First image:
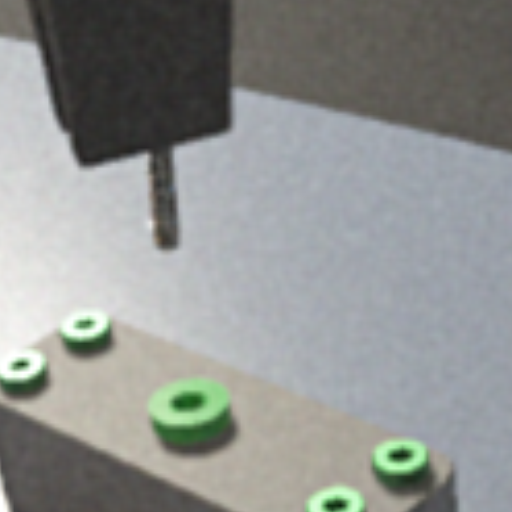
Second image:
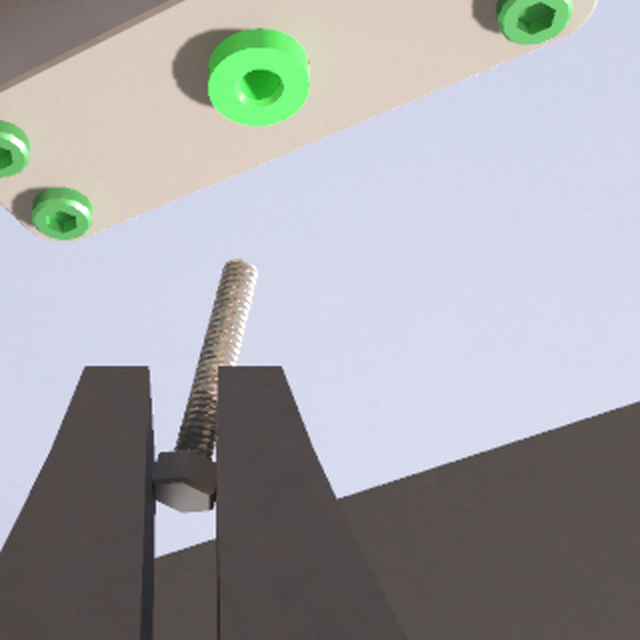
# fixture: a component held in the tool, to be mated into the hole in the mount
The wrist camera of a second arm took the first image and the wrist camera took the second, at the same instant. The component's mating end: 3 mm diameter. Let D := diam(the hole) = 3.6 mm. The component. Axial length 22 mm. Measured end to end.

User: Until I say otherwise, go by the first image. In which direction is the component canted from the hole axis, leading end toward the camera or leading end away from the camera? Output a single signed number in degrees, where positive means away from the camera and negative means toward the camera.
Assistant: 12.1
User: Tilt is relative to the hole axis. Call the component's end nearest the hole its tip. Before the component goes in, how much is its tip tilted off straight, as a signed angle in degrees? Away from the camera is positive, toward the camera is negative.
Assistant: +12.1°
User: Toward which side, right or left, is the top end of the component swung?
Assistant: right
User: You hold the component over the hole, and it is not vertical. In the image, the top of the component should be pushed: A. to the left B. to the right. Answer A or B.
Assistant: A
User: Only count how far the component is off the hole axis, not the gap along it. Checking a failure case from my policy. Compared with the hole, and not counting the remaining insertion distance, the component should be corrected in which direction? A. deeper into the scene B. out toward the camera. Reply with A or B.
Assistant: A
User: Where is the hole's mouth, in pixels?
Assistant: (188, 401)
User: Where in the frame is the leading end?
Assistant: (167, 243)
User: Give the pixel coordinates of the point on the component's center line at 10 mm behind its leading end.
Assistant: (160, 169)
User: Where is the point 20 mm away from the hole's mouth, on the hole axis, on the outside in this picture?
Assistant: (164, 245)
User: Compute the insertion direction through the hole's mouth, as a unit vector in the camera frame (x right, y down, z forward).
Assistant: [0.03, 0.79, 0.62]
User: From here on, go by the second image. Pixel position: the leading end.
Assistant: (240, 269)
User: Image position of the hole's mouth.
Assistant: (259, 88)
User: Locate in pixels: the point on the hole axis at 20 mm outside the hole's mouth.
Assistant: (264, 259)
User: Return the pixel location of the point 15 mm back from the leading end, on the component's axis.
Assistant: (201, 421)
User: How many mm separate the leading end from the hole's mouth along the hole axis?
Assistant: 21.2 mm
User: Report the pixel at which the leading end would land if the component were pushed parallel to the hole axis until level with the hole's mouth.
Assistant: (237, 87)
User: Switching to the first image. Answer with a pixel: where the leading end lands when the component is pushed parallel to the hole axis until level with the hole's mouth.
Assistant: (192, 410)
